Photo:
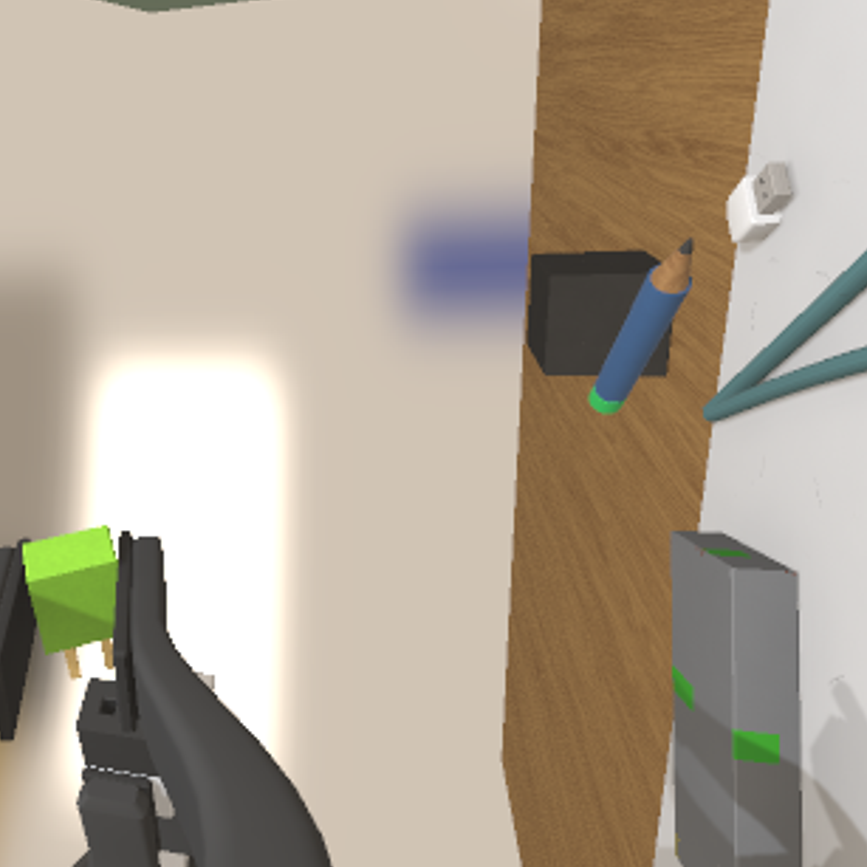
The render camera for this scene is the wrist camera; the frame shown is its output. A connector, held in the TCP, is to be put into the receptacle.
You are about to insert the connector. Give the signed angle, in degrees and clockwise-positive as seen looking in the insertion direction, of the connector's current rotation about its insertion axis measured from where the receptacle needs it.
-25°
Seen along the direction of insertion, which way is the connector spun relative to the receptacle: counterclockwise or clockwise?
It's spun counterclockwise.
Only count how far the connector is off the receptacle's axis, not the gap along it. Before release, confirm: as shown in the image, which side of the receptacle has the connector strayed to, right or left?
Left
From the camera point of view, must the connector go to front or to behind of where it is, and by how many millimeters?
To behind, 1.0 mm
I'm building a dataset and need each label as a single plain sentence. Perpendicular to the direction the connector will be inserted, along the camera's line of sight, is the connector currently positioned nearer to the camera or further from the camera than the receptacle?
It is positioned nearer to the camera.
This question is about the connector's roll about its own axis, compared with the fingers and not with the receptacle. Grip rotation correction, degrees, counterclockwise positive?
-12°
